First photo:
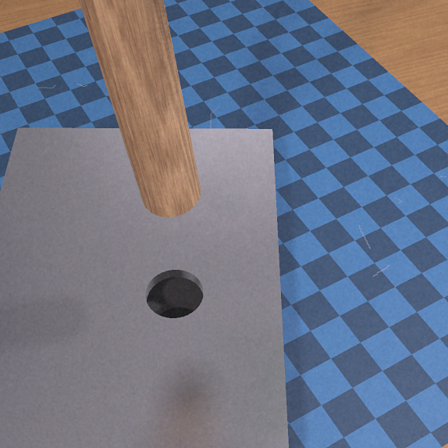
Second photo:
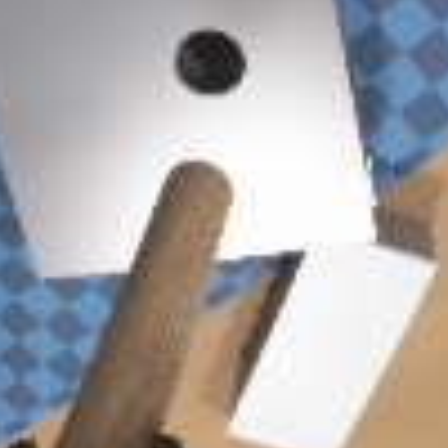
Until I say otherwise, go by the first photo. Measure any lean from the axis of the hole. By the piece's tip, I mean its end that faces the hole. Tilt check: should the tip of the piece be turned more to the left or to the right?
left
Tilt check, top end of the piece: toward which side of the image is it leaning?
Left
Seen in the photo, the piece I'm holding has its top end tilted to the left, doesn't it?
Yes
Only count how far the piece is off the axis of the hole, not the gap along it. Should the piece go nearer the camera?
No
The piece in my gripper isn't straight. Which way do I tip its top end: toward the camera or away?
Away from the camera.
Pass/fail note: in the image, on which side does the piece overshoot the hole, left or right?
Right
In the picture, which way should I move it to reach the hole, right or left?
left
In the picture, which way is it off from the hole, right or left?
right
